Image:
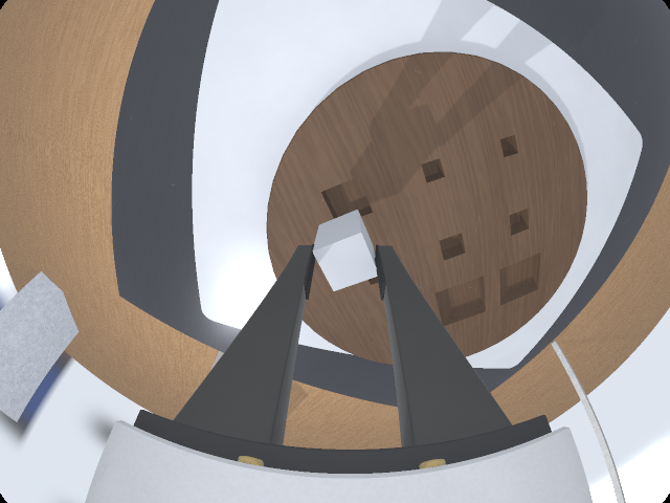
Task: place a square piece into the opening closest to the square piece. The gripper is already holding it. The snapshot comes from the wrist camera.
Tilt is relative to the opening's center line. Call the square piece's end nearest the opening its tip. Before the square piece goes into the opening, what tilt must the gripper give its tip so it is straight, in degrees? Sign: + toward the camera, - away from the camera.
+4°
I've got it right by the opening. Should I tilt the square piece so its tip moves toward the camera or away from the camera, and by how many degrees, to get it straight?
Tip toward the camera, 4°
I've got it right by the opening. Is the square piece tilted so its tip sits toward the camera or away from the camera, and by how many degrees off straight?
Tip away from the camera, 4°
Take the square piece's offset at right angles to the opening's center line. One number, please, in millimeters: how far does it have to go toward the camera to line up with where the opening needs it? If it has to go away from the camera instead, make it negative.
+10.5 mm
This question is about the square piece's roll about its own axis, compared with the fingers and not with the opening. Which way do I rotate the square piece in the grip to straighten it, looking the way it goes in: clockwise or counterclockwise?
clockwise
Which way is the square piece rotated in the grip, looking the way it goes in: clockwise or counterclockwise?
counterclockwise
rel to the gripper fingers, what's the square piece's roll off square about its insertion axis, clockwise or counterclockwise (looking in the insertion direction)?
counterclockwise
